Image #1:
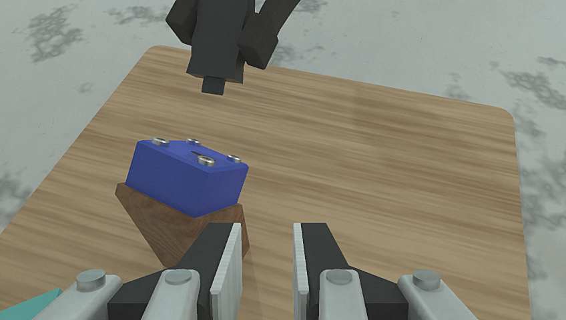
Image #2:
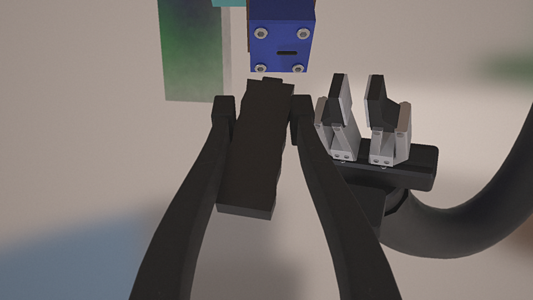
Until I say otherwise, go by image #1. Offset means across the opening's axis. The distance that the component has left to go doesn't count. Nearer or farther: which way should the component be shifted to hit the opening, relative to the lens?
Nearer
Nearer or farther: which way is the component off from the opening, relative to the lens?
Farther
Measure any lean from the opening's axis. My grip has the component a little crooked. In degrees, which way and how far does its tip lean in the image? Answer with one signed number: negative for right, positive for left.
-7°
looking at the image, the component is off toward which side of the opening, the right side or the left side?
the left side
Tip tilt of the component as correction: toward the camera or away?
As correction, the tip should be tilted 8° away from the camera.
